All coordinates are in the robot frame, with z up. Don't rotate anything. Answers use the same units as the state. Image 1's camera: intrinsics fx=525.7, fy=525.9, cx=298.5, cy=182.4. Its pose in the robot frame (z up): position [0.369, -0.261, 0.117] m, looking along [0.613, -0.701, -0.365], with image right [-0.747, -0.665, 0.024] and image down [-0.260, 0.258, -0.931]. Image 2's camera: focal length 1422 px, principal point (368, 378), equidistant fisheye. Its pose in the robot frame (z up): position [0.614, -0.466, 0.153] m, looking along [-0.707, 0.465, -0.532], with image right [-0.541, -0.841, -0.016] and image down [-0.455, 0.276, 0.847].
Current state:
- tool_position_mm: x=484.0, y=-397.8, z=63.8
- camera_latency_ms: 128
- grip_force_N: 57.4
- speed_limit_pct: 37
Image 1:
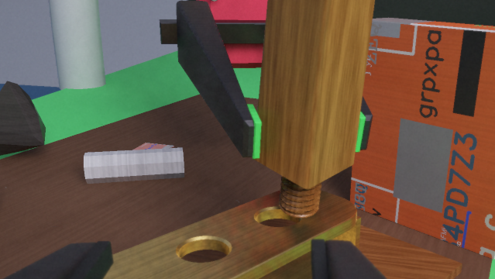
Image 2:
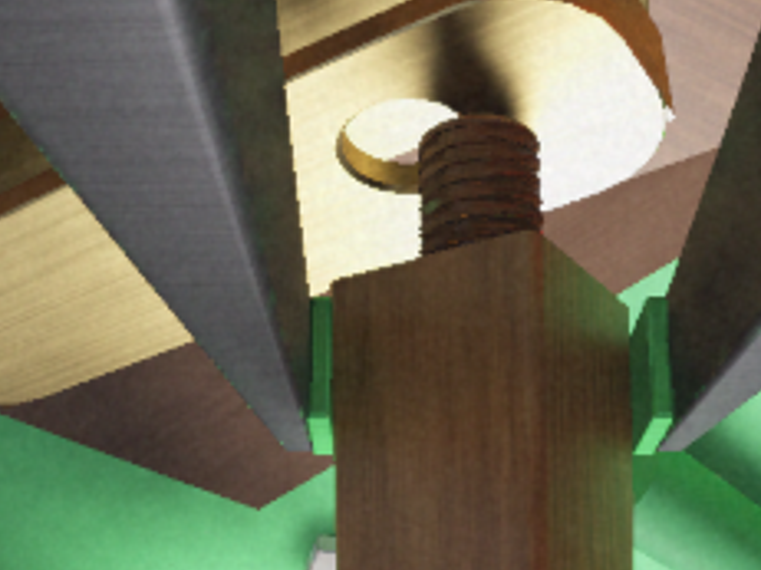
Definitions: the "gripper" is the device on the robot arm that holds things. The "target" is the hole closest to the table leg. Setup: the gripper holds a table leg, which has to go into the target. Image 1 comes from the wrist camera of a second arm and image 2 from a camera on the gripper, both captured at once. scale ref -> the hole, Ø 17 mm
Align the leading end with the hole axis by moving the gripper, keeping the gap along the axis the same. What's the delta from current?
x=2.1, y=9.4, z=0.0
